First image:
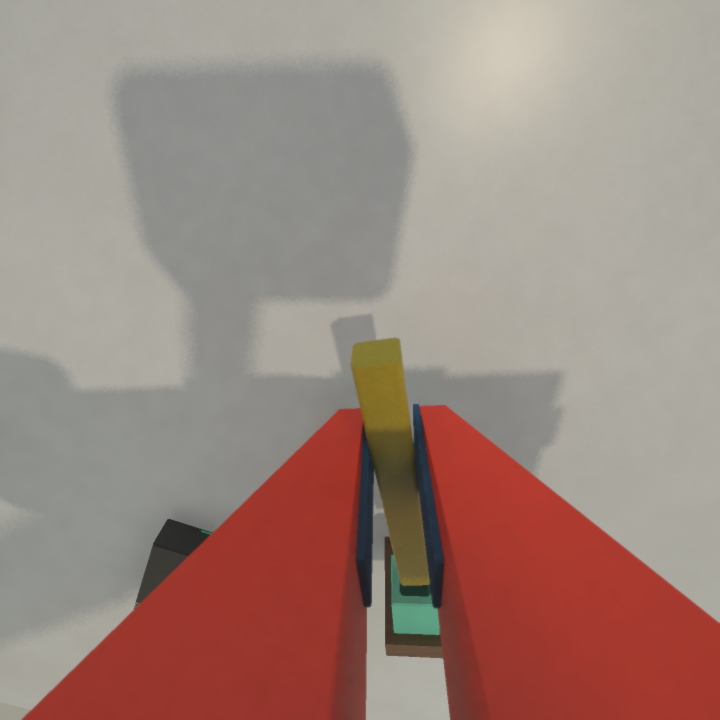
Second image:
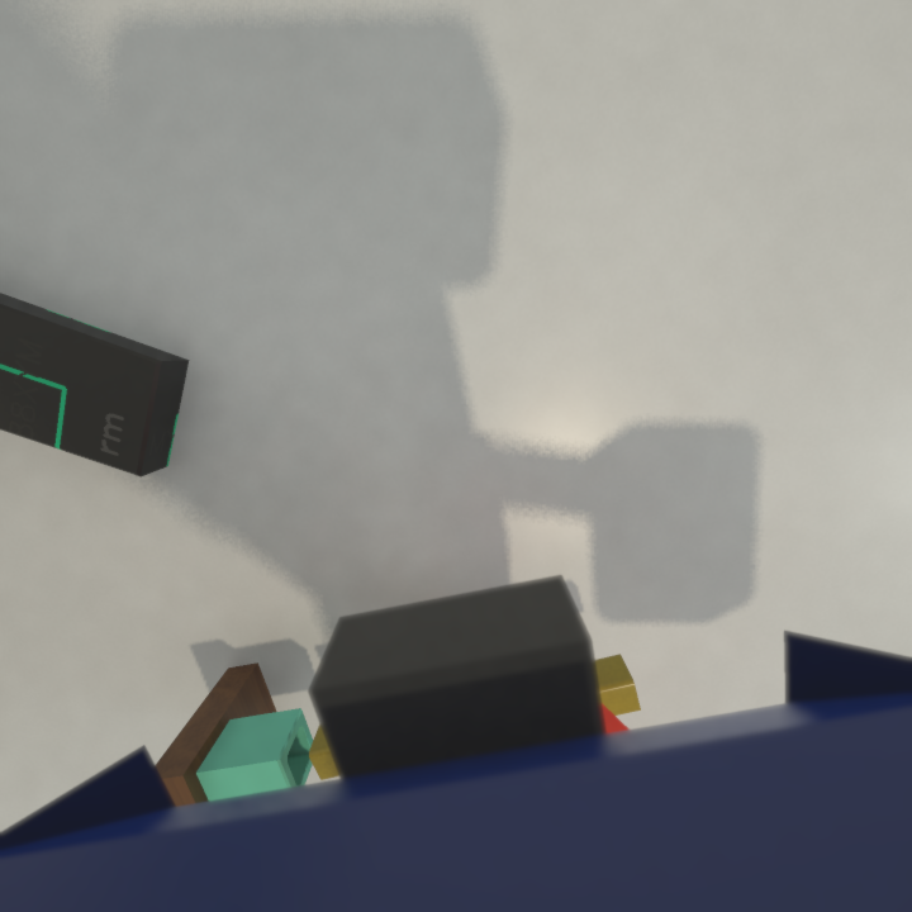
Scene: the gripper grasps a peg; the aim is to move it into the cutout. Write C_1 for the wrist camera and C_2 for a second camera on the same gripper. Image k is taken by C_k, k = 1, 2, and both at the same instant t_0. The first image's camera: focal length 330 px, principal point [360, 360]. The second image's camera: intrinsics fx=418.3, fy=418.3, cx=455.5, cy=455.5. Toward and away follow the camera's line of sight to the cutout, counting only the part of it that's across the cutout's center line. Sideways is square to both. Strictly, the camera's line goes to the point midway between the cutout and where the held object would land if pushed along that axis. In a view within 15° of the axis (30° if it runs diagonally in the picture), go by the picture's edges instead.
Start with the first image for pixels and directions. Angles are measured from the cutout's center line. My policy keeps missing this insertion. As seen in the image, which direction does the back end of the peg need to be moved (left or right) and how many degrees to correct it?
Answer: Right, 5 degrees
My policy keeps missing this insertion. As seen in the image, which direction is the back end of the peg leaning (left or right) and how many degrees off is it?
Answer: Left, 5 degrees
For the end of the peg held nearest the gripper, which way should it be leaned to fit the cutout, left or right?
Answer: right
